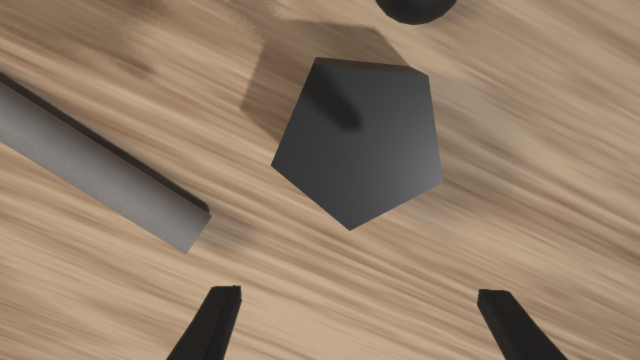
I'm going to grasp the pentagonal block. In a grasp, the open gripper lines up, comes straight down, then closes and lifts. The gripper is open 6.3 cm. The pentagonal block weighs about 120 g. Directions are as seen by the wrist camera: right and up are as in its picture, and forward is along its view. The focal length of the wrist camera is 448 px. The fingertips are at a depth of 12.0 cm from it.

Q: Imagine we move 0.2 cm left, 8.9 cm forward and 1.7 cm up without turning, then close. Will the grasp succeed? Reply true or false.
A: false
